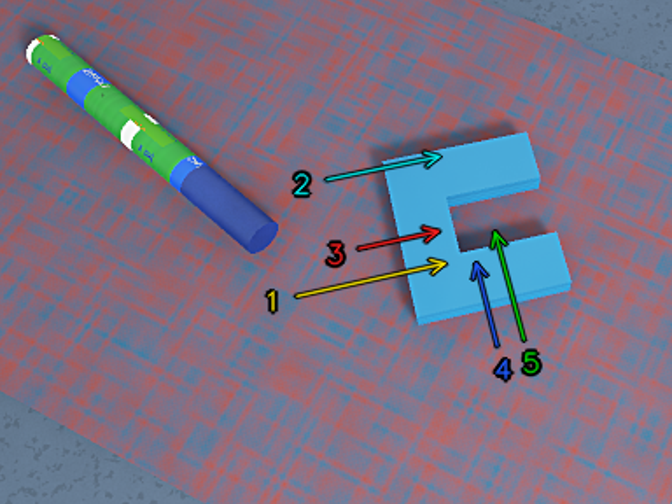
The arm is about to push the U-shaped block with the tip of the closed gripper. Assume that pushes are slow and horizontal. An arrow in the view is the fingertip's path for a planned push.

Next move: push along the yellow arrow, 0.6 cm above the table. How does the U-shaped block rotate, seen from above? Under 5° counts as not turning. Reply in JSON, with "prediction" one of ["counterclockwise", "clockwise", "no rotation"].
{"prediction": "counterclockwise"}

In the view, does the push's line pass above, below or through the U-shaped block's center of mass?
Below it

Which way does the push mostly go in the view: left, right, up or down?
right

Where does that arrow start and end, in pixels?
From (296, 296) to (444, 263)
